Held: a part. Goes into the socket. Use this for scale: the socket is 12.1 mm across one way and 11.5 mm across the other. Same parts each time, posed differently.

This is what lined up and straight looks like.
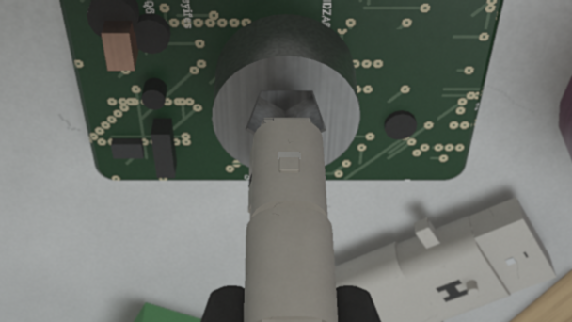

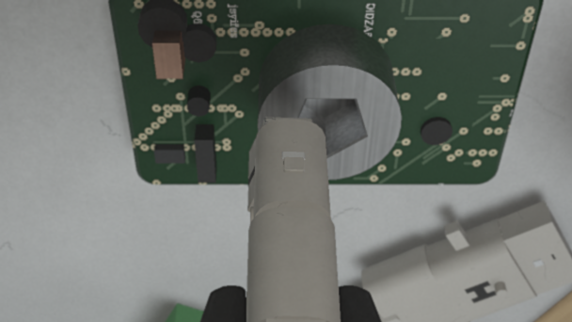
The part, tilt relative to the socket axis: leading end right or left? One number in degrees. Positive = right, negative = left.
0.0
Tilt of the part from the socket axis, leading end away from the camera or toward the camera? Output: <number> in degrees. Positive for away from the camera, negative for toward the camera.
0.0
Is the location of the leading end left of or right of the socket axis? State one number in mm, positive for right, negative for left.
-7
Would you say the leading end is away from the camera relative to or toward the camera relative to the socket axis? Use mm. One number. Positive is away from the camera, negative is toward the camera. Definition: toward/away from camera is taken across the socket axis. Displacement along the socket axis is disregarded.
-4

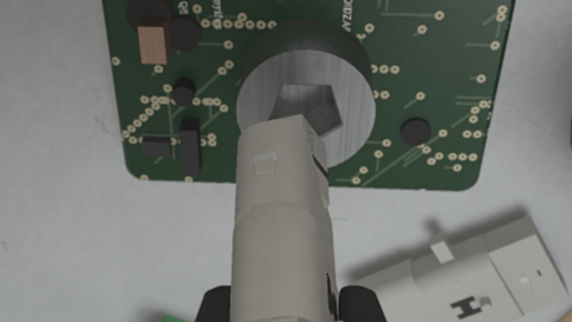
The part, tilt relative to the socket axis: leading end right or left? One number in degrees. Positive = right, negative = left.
-3.4
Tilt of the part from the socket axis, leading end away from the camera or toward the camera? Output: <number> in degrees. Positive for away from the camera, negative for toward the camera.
-6.0
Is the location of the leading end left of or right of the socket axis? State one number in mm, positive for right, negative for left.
-3
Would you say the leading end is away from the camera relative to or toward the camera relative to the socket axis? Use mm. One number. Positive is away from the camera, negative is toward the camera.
-3

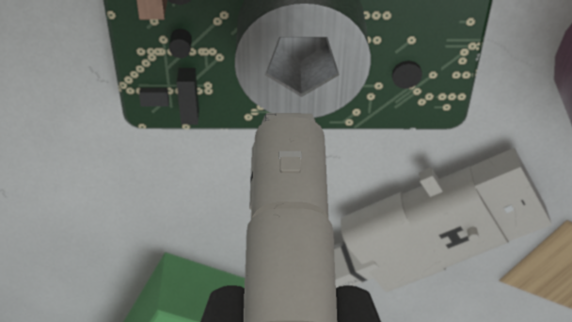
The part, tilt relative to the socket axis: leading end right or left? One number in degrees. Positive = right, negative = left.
0.4
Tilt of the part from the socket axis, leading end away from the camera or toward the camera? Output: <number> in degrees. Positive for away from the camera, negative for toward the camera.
-1.2
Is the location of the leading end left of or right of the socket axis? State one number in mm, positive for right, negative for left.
-3
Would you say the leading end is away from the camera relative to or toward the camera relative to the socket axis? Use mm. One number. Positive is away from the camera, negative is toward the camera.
-2

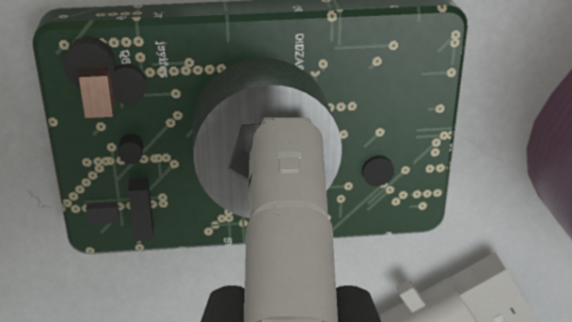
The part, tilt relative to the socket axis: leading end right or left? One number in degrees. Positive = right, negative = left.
8.4
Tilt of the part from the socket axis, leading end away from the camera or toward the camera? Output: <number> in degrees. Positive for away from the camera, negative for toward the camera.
-12.2
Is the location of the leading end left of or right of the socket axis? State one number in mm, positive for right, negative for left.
3
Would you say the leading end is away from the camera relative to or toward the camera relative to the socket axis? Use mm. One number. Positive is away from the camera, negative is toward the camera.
-2

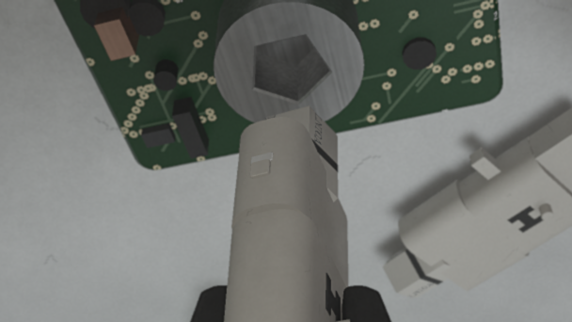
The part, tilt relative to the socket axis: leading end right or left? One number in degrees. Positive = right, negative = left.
2.7
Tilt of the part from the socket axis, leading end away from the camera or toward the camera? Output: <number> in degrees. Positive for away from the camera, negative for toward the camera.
-2.7
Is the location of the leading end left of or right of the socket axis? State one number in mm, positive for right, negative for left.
1
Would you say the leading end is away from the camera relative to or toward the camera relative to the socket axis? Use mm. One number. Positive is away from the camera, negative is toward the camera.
5

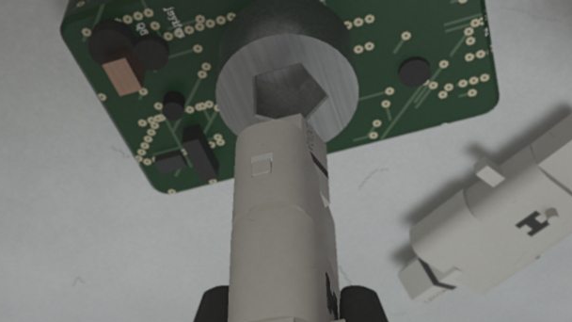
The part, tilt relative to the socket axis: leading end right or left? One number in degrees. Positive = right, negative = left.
0.1
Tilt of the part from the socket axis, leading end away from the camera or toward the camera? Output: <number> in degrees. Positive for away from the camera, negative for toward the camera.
0.0
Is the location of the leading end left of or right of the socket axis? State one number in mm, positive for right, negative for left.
0
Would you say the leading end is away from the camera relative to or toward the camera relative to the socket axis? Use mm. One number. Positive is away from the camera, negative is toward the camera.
0

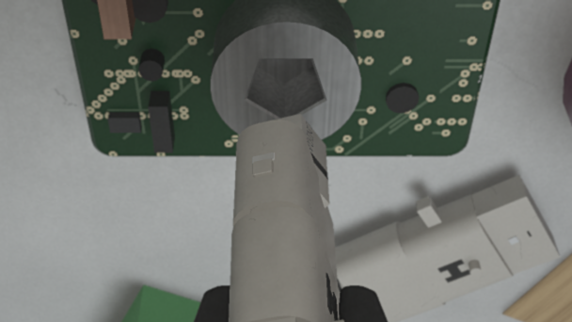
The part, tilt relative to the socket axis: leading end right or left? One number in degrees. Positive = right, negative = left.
0.0
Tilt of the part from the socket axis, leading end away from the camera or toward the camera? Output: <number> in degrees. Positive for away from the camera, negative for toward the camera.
0.0
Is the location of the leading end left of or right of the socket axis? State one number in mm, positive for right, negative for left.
0
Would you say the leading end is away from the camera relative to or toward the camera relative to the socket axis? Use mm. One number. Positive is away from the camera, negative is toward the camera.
5
